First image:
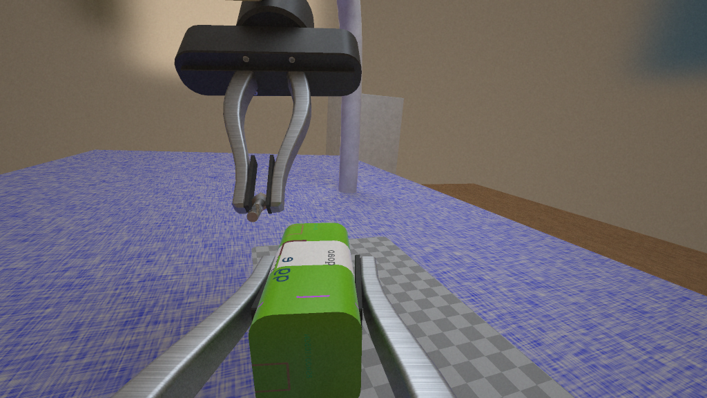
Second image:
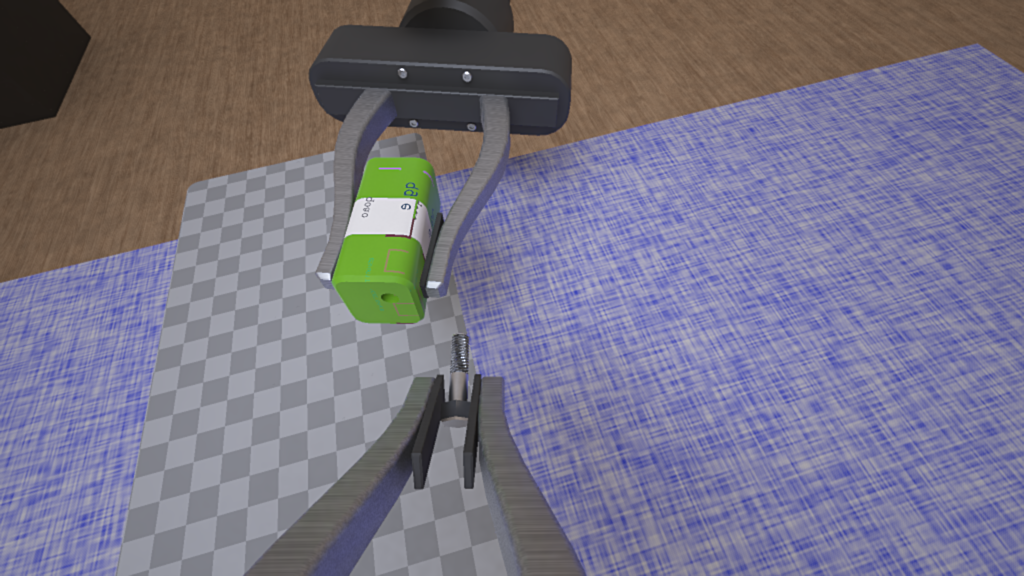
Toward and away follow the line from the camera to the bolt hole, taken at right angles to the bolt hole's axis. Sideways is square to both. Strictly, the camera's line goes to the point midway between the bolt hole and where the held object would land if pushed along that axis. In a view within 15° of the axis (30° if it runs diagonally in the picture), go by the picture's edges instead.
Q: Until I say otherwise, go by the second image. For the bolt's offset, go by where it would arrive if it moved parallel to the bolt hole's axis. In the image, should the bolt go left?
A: Yes
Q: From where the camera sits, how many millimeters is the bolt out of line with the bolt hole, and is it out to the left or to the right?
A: 26.0 mm, to the right
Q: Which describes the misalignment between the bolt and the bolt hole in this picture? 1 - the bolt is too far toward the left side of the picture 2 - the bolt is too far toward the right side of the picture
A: 2
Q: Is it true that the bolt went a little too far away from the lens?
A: No
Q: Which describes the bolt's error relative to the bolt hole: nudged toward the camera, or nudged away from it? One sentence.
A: It's nudged toward the camera.
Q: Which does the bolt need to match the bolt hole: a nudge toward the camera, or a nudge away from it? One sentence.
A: It needs a nudge away from the camera.
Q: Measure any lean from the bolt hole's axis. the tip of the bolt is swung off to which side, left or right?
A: left
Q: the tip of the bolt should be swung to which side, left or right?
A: right
